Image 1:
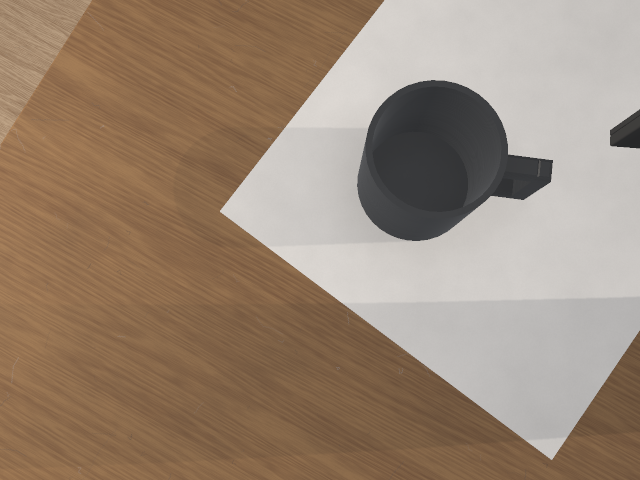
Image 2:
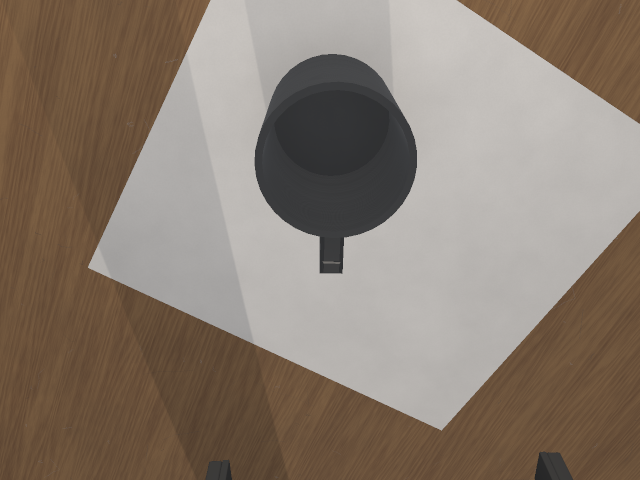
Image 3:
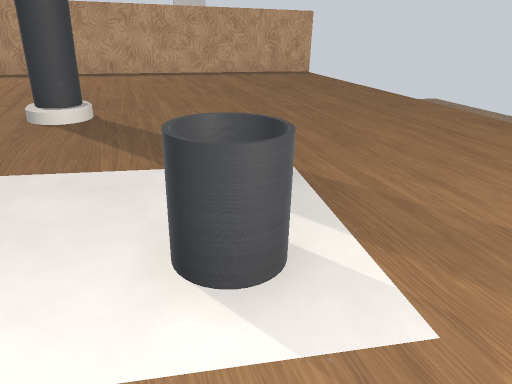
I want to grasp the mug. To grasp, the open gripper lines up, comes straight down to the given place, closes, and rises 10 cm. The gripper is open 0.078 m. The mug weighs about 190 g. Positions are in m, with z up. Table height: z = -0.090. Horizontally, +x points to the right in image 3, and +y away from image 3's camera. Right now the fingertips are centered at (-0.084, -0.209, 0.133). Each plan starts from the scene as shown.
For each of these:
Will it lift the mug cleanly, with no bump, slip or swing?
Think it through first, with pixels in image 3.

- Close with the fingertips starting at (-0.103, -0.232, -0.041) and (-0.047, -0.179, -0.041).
Open fingertips: (145, 182) and (245, 156)
Their height above the table: 0.049 m
Way in: clear.
The fingers overlap it by 0.034 m from their tips.
Width at the pads: 0.049 m
Once gripped, the pads press on it head-on.
Weight: about 190 g
Center of mass: (223, 199), 0.025 m horizontally from the middle of where it's gripped
The pads can hold that.
Answer: Yes

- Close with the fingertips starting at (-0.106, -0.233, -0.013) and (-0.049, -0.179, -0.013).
Open fingertips: (135, 135) and (241, 117)
Their height above the table: 0.077 m
Way in: clear.
The fingers overlap it by 0.006 m from their tips.
They only catch its edge, so the first finger pushes it aside.
Answer: No

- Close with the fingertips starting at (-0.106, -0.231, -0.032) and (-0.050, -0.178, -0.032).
Open fingertips: (138, 167) and (241, 143)
Their height above the table: 0.058 m
Way in: clear.
The fingers overlap it by 0.025 m from their tips.
Width at the pads: 0.043 m
Once gripped, the pads press on it head-on.
Weight: about 190 g
Center of mass: (223, 199), 0.027 m horizontally from the middle of where it's gripped
The pads can hold that.
Answer: Yes
